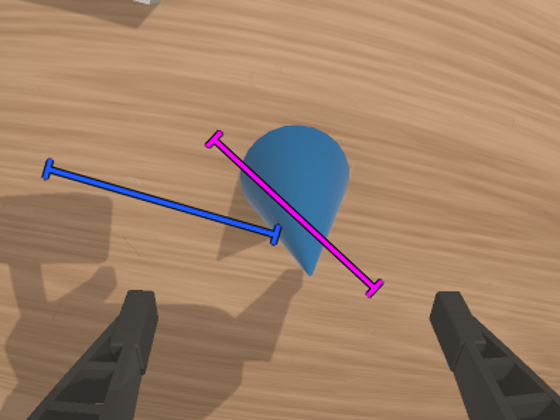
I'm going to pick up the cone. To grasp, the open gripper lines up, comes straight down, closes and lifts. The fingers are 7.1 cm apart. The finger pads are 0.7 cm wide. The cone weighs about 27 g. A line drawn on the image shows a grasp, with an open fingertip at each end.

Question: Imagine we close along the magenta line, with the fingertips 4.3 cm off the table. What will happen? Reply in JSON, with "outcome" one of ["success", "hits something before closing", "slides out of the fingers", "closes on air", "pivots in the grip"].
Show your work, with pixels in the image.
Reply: Open fingertips: [214, 139] and [374, 288]
Way in: clear.
The fingers overlap it by 2.1 cm from their tips.
Width at the pads: 1.3 cm
Once gripped, the pads press on it about 20° from head-on.
Weight: about 27 g
Center of mass: [298, 195], 0.3 cm horizontally from the middle of where it's gripped
The pads can hold that.
Answer: {"outcome": "success"}
